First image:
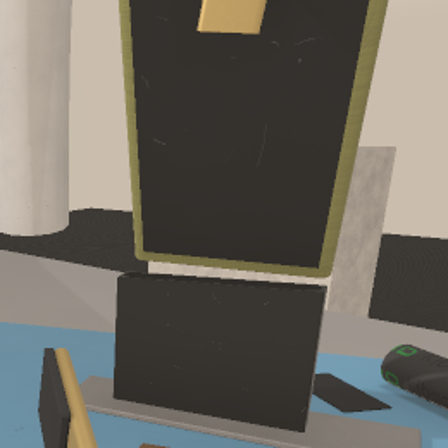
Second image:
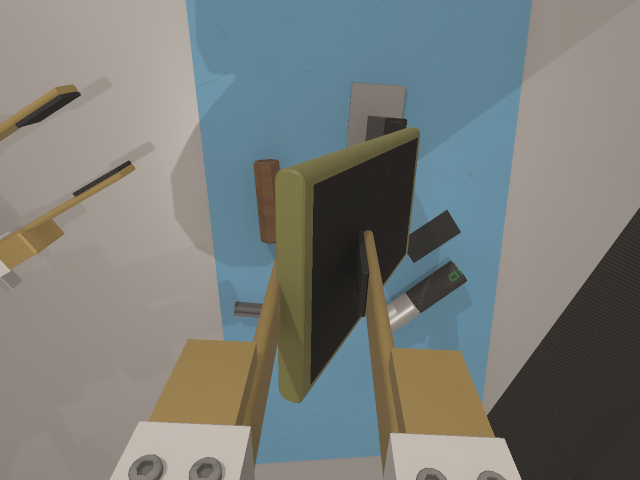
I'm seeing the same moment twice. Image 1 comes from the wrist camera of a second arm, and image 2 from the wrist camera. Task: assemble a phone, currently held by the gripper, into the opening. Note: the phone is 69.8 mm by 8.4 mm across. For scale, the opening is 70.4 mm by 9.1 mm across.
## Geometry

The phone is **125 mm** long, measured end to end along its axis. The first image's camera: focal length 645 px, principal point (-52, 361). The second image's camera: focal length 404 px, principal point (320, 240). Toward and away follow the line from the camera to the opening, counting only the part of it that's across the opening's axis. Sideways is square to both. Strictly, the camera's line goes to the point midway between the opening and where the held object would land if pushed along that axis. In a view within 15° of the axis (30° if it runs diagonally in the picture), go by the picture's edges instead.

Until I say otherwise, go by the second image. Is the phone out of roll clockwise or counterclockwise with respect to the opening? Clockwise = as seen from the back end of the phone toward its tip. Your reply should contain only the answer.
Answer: Counterclockwise
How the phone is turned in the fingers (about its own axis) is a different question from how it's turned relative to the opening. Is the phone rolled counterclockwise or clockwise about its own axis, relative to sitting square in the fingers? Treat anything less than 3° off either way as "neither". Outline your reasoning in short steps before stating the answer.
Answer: Across its tip, its midline runs from (399, 194) to (412, 196)
Square in the fingers, that would run from (399, 194) to (412, 196)
So it's rolled about 0°
So: neither
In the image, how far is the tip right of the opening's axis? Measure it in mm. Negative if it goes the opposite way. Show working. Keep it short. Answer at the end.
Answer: Tip at (405, 195), opening at (388, 188)
Gap along the axis ≈ 5.3 mm
Pushed straight in, it lands at (403, 193)
Its miss has a component of 15.2 px right
Scale that way ≈ 1.83 px/mm
Offset = 15.2 / 1.83 = 8.3 mm
So: 8.3
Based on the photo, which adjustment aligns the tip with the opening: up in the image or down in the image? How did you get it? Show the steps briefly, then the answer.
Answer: Tip at (405, 195), opening at (388, 188)
Gap along the axis ≈ 5.3 mm
Pushed straight in, it lands at (403, 193)
Its miss has a component of 4.5 px down in the image
Scale that way ≈ 1.83 px/mm
Offset = 4.5 / 1.83 = 2.5 mm
So: Up
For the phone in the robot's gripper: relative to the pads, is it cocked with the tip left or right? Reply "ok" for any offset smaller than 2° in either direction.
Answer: Right
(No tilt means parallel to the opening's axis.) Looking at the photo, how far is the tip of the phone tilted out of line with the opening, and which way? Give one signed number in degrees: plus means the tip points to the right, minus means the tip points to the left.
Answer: 29°
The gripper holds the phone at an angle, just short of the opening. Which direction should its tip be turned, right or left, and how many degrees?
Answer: Left, 29 degrees
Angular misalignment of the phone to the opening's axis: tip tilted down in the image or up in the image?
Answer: Up
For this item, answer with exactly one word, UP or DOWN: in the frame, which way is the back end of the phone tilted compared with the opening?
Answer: DOWN
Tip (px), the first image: (227, 262)
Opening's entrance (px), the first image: (215, 280)
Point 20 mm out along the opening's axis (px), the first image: (220, 227)
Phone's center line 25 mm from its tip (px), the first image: (230, 208)
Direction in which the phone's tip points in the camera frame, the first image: [0.26, 0.67, 0.70]
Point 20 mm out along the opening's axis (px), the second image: (397, 196)
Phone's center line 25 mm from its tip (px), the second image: (392, 207)
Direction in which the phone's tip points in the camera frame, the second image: [0.43, -0.32, 0.85]
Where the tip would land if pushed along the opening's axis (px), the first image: (226, 276)
